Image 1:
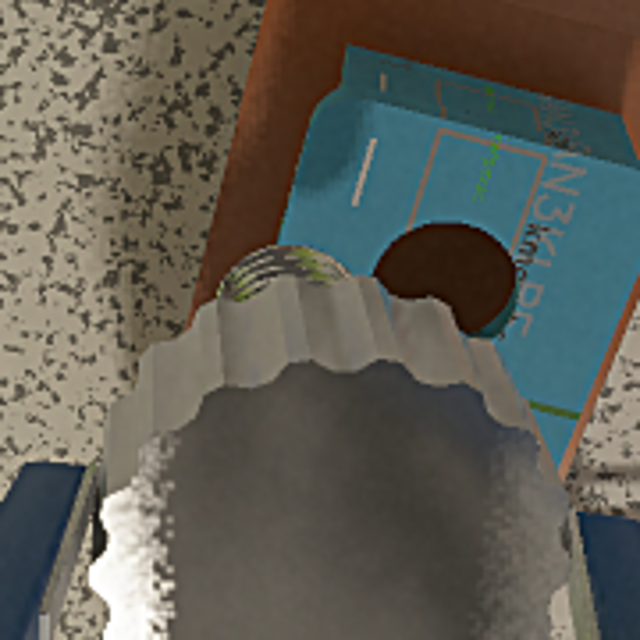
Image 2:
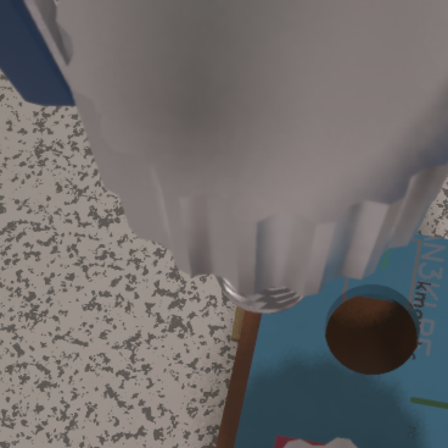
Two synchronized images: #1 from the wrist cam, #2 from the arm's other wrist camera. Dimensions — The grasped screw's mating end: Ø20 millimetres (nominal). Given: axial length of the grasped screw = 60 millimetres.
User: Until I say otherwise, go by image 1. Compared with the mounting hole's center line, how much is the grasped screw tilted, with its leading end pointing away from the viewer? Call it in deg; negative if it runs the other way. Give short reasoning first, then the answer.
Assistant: If it were straight, the grasped screw would be seen about 26° from end-on
It's seen about 26° from end-on
Its tail end leans 26 - 26 = 0°
Answer: 0
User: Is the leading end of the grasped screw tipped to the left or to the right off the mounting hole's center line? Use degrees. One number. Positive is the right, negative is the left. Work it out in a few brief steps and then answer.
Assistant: Leading end at [286, 310]
50 mm back along its center line: [323, 517]
If it were straight, that would be at [257, 520]
The difference has a component of 65.3 px to the right
At about 9.56 px/mm, that's 65.3 / 9.56 = 6.8 mm
Its tail end leans asin(6.8 / 50) = 8° that way, so its leading end points to the left
Answer: -8
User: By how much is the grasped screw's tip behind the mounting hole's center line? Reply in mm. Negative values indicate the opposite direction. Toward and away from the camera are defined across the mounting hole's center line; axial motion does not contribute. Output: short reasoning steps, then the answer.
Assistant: Image 1: leading end at [286, 310], mounting hole at [444, 290]
Image 2: leading end at [264, 268], mounting hole at [372, 328]
Let g be the gap along the axis, d the offset away from image 1's camera, and s the offset to the right in image 1
s ≈ -21.5 mm
In image 1 it looks 1.2 mm out along the axis: 0.43 g + 0.9 d + 0.1 s = 1.2
In image 2 it looks 9.0 mm out along the axis: 0.35 g - 0.92 d + 0.18 s = 9.0
Solving: g = 20.6 mm, d = -6.1 mm
Answer: -6.1
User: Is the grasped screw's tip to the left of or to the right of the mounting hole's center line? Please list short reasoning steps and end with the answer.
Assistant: Leading end at [286, 310], mounting hole at [444, 290]
Gap along the axis ≈ 20.7 mm
Pushed straight in, it lands at [295, 246]
Its miss has a component of 150.4 px to the left
Scale that way ≈ 7.01 px/mm
Offset = 150.4 / 7.01 = 21.5 mm
Answer: Left
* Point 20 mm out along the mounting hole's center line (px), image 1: [448, 354]
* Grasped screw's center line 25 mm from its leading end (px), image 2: [269, 199]
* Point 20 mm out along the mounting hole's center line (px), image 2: [376, 292]
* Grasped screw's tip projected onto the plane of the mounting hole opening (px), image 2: [274, 308]
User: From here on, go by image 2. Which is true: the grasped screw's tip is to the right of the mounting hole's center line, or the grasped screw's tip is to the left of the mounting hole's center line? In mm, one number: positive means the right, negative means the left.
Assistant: -21.4
